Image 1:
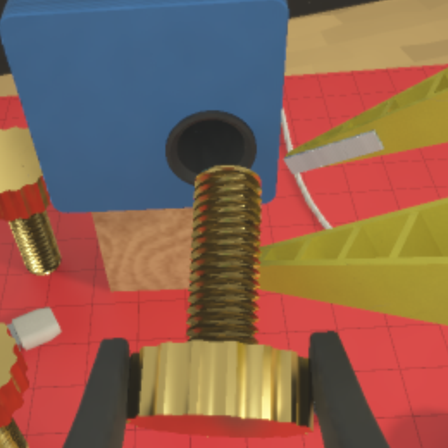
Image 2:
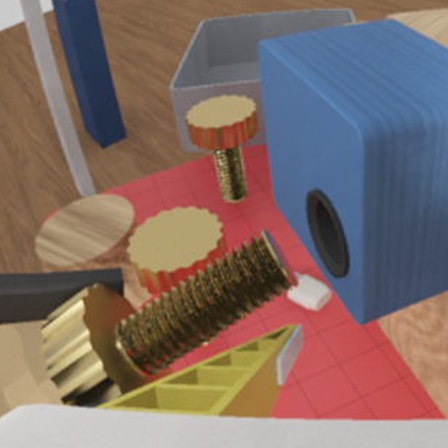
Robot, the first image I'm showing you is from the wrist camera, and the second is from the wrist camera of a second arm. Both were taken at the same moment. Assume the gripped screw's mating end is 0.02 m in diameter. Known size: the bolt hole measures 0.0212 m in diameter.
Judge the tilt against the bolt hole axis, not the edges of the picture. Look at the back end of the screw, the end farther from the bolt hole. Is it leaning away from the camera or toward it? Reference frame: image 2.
Away
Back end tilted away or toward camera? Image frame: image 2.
away
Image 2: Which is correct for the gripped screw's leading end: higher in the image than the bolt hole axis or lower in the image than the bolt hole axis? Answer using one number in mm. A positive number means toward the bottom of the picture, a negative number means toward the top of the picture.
2
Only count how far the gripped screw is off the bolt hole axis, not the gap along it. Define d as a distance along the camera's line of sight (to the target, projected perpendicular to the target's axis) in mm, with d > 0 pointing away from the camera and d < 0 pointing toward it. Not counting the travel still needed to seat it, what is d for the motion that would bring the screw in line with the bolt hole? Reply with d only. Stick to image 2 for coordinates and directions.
5
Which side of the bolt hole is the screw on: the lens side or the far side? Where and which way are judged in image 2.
the lens side
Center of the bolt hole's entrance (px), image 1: [210, 153]
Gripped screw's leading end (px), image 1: [228, 180]
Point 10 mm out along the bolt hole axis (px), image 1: [211, 174]
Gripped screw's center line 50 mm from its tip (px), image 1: [221, 348]
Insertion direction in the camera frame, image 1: [0.01, -0.79, 0.62]
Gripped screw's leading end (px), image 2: [282, 256]
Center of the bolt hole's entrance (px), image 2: [324, 235]
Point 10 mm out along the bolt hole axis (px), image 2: [293, 245]
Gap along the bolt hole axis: 15 mm
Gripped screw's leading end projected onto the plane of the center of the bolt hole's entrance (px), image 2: [330, 240]
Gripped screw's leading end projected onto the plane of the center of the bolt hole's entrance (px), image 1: [226, 148]
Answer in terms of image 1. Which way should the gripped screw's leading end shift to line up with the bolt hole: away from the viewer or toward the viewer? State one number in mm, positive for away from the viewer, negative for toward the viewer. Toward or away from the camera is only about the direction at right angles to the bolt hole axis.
1
